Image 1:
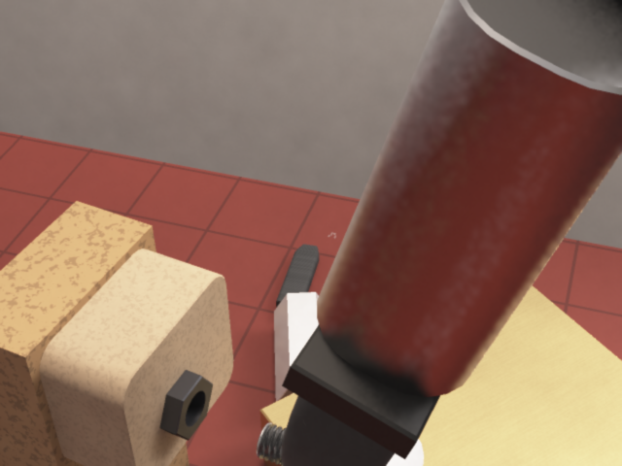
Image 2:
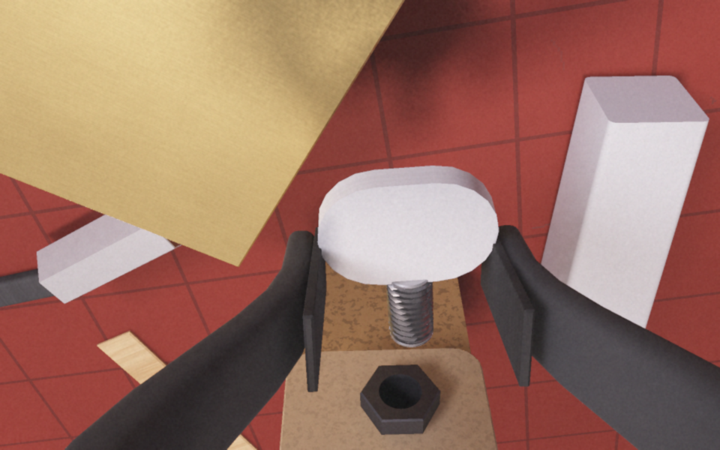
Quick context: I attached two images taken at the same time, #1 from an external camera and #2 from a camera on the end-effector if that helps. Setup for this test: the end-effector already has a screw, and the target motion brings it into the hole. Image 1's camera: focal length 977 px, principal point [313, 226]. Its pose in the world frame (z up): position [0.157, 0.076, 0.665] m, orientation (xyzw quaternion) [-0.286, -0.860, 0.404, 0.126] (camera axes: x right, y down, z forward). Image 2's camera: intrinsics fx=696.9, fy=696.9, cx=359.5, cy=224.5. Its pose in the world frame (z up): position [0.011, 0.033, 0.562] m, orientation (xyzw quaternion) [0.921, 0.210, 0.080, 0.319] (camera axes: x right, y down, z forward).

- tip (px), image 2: [411, 331]
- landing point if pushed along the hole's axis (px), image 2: [409, 395]
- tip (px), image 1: [263, 439]
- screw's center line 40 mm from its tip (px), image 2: [404, 185]
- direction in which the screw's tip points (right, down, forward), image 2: [0.08, 0.78, 0.62]
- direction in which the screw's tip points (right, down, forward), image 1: [-0.92, -0.24, 0.31]
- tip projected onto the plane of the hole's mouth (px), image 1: [191, 410]

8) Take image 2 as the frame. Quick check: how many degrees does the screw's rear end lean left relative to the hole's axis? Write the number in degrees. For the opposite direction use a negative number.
3

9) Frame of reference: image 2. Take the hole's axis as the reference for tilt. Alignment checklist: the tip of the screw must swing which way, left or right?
left
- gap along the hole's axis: 22.7 mm

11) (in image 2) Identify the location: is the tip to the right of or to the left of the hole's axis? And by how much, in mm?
right, 2.2 mm

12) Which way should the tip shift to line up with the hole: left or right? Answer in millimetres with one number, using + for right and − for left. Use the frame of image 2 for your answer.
-2.2

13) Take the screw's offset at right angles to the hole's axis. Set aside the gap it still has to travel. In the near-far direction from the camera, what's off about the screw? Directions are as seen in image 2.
It's too near the camera.
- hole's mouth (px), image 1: [195, 408]
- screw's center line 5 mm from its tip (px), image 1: [280, 445]
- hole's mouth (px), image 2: [400, 391]
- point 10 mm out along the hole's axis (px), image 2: [400, 364]

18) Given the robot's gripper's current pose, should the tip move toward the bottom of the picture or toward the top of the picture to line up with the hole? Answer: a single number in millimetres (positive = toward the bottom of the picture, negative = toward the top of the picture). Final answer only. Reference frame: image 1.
-1.0

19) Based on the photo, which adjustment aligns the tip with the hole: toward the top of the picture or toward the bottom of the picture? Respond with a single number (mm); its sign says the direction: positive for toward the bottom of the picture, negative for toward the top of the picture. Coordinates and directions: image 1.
-1.0
